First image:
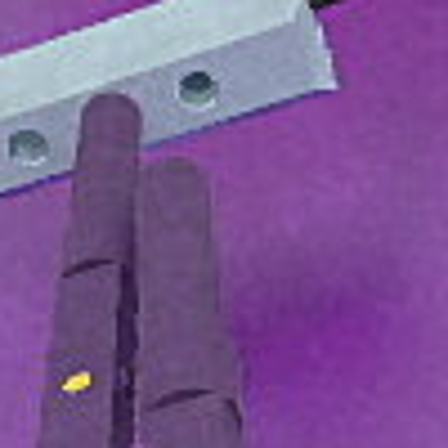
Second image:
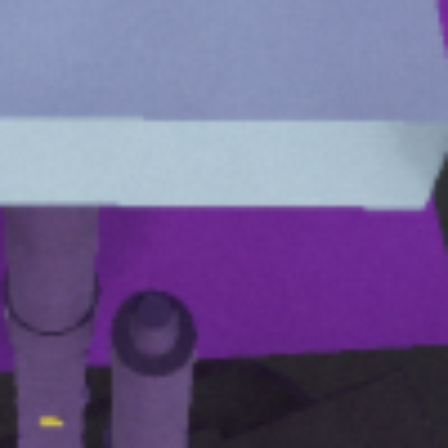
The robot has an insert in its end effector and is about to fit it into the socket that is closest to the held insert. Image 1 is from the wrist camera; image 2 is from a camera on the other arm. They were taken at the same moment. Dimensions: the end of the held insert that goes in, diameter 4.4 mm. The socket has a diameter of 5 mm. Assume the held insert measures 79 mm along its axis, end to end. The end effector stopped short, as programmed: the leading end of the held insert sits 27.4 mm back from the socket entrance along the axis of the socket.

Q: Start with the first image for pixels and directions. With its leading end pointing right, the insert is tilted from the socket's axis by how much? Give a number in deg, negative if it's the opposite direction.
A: -2
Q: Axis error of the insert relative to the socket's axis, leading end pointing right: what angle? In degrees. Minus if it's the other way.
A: -2
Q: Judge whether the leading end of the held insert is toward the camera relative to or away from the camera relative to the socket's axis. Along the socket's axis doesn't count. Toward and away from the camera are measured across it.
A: Toward
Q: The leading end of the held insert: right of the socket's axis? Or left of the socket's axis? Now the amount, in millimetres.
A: Left, 3 mm
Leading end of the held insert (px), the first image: [170, 168]
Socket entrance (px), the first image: [197, 90]
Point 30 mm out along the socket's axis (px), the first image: [201, 203]
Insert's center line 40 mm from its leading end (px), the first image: [187, 378]
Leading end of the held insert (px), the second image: [154, 312]
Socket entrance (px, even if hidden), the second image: [197, 132]
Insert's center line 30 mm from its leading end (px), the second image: [149, 416]
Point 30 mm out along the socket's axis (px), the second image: [175, 280]
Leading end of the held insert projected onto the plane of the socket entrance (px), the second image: [172, 179]
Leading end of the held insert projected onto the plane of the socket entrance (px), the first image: [170, 69]
